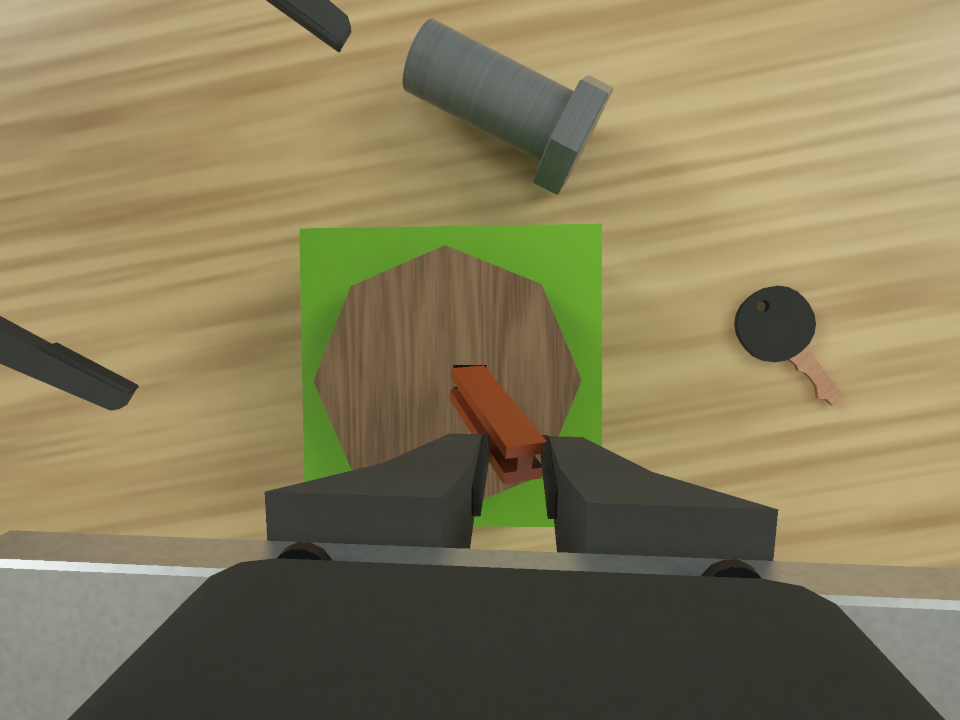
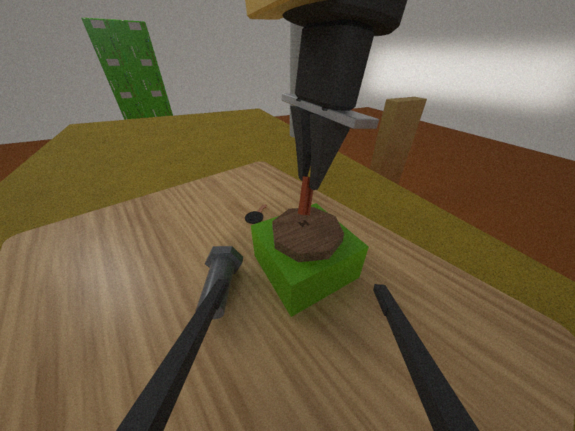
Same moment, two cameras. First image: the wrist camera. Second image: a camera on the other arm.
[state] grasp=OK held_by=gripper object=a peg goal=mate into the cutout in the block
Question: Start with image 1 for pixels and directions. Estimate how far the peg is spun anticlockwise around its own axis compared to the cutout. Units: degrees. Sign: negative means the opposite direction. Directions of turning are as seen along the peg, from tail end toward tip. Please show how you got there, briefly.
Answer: Across its tip, its midline runs from (450, 383) to (482, 380)
Matched to the cutout, that would run from (450, 384) to (482, 380)
So it's rolled about 1° clockwise
Final answer: -1
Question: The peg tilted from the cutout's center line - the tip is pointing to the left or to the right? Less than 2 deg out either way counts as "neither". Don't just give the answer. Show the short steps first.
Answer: Tip at (466, 382)
30 mm back along its center line: (516, 451)
If it were straight, that would be at (455, 395)
The difference has a component of 60.0 px to the right
At about 5.38 px/mm, that's 60.0 / 5.38 = 11.2 mm
Its tail end leans asin(11.2 / 30) = 22° that way, so its tip points to the left
Final answer: Left
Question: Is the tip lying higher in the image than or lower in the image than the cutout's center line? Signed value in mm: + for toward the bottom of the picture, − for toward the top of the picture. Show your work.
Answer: Tip at (466, 382), cutout at (469, 381)
Gap along the axis ≈ 11.0 mm
Pushed straight in, it lands at (469, 378)
Its miss has a component of 2.8 px toward the top of the picture
Scale that way ≈ 3.95 px/mm
Offset = 2.8 / 3.95 = 0.7 mm
Final answer: -0.7
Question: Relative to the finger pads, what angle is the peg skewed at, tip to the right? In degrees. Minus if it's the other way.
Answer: -23
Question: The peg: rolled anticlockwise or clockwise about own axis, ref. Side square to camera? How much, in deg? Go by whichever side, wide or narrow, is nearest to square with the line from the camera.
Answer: 35 deg clockwise
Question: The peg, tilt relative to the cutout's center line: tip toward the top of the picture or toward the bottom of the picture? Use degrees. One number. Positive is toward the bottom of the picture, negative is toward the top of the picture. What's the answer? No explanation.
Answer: -21
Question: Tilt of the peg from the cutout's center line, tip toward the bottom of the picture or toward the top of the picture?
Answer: Up
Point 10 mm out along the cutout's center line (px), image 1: (467, 385)
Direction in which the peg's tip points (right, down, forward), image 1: [-0.33, -0.40, 0.85]
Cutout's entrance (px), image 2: (303, 223)
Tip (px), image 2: (303, 214)
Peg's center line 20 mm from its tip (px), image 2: (306, 192)
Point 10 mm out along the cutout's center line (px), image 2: (304, 215)
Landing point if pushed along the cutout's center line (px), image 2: (303, 223)
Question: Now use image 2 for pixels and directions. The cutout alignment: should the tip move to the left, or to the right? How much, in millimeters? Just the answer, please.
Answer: 0.6 mm right
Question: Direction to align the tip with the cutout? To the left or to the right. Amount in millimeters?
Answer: 0.6 mm right
